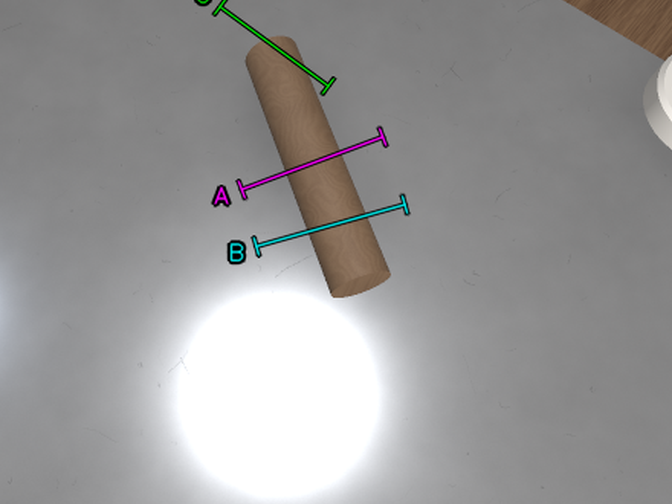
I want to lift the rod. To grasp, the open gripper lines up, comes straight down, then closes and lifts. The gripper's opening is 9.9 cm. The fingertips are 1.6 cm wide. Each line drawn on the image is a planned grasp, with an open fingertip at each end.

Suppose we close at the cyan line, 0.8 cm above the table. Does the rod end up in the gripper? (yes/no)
yes
